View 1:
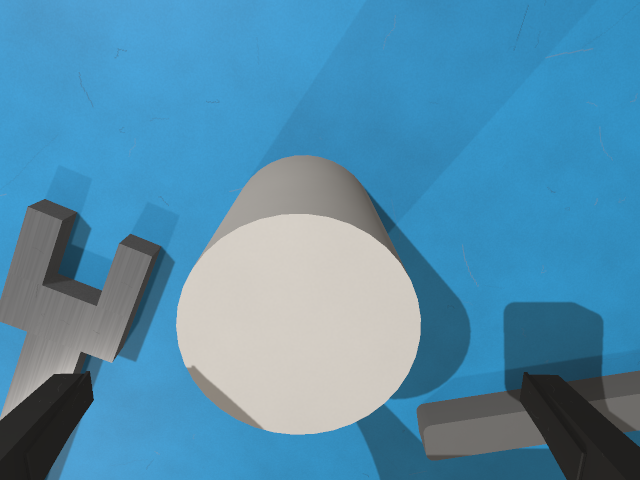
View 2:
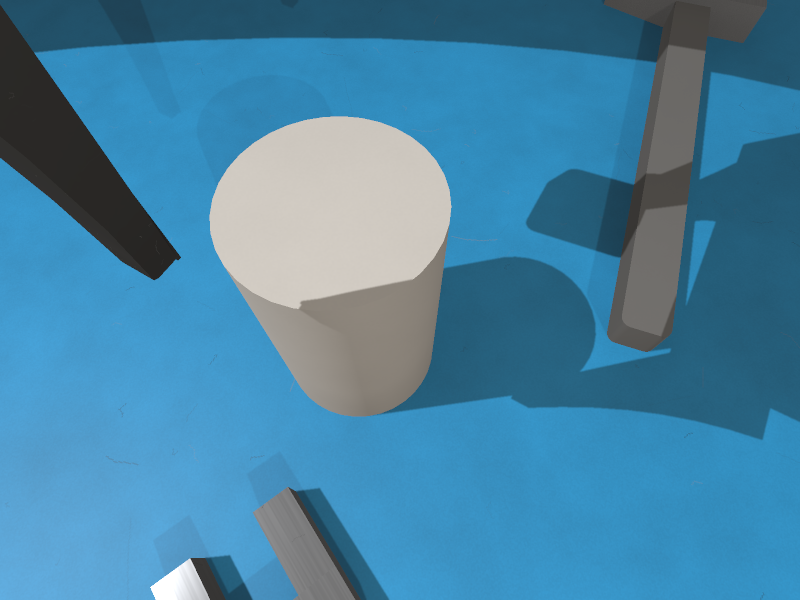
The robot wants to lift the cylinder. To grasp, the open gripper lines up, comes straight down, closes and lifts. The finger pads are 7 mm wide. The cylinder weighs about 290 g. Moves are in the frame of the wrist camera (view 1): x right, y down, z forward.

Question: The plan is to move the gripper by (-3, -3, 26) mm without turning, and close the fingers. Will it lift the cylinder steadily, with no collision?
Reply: No

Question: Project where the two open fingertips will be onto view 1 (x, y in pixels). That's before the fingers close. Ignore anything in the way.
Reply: (125, 343) and (468, 345)

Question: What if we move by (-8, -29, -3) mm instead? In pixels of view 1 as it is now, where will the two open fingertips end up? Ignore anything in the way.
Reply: (42, 240) and (486, 244)
